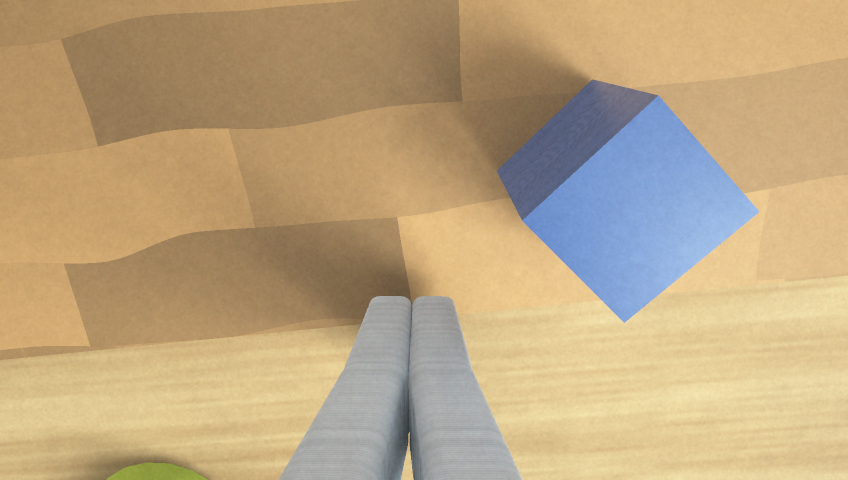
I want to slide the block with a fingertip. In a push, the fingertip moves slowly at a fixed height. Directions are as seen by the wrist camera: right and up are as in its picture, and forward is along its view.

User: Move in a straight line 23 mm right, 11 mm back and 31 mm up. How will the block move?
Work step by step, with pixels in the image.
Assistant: The push goes from (412, 337) to (529, 185).
In the image, it goes mostly up.
The center of mass is at (606, 188). Projected to the push's height, it's at (591, 175).
The push's line passes left of the center of mass.
Pushing up, left of the center of mass, turns it clockwise.
Answer: It slides, and turns clockwise by about 30° (seen from above).
